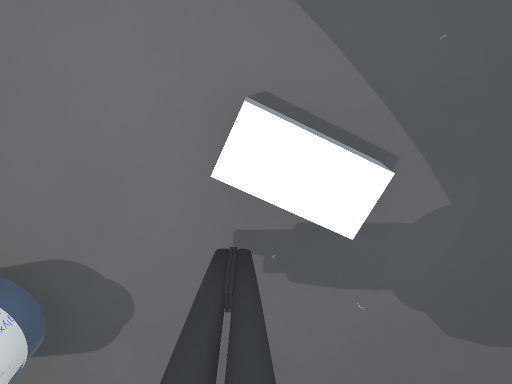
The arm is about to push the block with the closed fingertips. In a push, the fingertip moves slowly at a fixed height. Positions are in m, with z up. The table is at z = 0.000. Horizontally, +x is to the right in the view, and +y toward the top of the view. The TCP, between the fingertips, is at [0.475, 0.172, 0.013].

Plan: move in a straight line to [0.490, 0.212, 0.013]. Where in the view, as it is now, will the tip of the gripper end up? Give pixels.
[270, 162]

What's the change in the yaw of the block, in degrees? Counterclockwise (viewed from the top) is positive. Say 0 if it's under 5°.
-27

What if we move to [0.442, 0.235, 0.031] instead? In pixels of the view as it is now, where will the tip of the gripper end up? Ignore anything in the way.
[119, 105]

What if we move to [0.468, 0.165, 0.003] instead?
[219, 257]

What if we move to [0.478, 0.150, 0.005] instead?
[242, 290]

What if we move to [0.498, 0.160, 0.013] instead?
[287, 281]

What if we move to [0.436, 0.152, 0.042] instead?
[121, 345]
